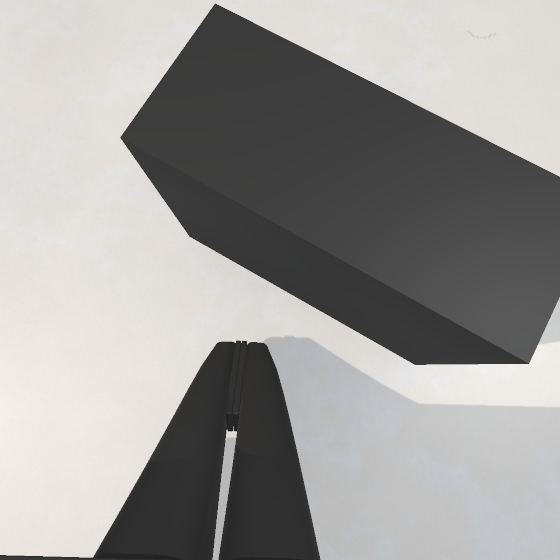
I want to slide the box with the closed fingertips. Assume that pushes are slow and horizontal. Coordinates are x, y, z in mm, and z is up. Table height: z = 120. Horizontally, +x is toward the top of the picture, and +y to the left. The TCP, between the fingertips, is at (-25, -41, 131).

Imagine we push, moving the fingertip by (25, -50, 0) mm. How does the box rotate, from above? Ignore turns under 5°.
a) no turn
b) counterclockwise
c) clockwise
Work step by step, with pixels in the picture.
The push goes from (242, 349) to (427, 256).
In the picture, it goes mostly right.
The center of mass is at (336, 223). Projected to the push's height, it's at (328, 244).
The push's line passes below the center of mass.
Pushing right, below the center of mass, turns it counterclockwise.
Answer: b

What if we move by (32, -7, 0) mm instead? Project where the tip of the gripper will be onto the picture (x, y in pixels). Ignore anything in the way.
(268, 230)

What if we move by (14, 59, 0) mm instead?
(21, 297)

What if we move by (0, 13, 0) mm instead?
(191, 349)
